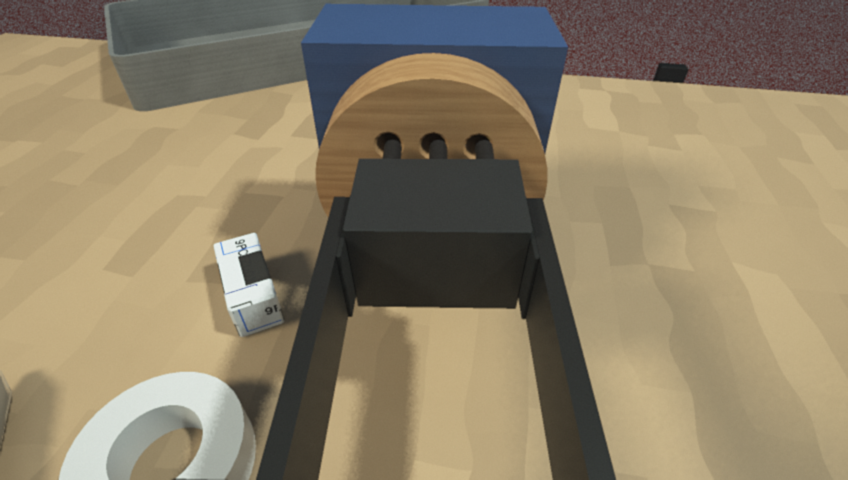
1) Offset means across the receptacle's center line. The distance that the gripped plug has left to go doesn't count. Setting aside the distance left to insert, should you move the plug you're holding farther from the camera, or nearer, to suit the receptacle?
Farther
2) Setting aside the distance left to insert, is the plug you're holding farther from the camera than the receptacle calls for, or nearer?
Nearer
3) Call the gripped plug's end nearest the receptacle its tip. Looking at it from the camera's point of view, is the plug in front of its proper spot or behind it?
front
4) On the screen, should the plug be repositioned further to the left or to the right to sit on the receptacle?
It should be repositioned further to the left.
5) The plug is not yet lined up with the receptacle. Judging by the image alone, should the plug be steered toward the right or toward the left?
Toward the left
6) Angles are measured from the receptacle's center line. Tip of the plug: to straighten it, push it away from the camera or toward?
Away
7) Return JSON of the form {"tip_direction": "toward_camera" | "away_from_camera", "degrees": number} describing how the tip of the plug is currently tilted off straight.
{"tip_direction": "toward_camera", "degrees": 2.6}
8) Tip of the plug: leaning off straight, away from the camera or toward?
Toward
